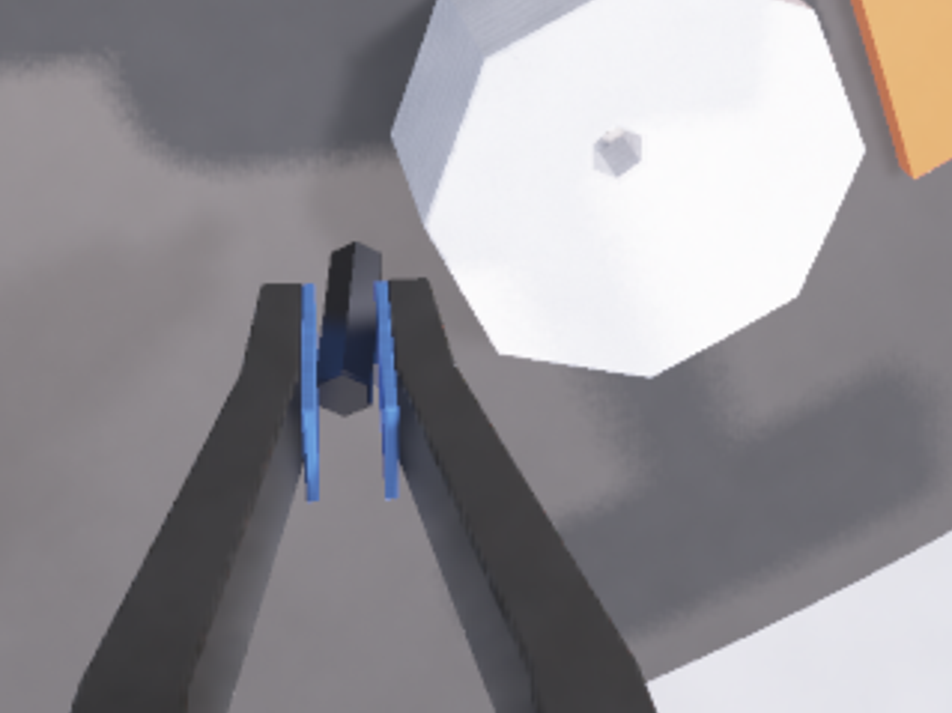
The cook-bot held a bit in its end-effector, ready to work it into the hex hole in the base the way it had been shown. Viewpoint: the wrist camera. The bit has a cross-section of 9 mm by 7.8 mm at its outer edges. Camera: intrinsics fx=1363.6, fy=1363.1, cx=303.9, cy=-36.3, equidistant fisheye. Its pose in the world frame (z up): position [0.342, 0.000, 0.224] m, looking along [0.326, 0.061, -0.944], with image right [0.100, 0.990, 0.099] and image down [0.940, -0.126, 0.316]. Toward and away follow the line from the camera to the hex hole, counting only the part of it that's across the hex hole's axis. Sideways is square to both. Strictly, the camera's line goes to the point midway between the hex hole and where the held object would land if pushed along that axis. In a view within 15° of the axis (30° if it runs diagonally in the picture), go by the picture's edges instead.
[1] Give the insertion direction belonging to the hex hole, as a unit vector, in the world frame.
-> [0.00, 0.00, -1.00]
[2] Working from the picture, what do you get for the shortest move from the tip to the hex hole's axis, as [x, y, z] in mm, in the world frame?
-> [-7.5, 44.9, 0.0]
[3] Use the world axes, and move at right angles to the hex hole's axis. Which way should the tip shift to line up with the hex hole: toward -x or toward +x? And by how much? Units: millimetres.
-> 7 mm -x
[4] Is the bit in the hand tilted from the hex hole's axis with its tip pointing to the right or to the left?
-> right
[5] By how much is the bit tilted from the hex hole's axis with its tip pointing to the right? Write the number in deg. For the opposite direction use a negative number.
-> 12
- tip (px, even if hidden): [356, 262]
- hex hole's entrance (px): [618, 154]
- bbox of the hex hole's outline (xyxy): [593, 129, 642, 179]
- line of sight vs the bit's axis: 37°
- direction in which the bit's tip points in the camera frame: [0.09, -0.41, 0.91]
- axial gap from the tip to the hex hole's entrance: 8 mm
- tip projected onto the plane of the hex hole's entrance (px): [349, 236]
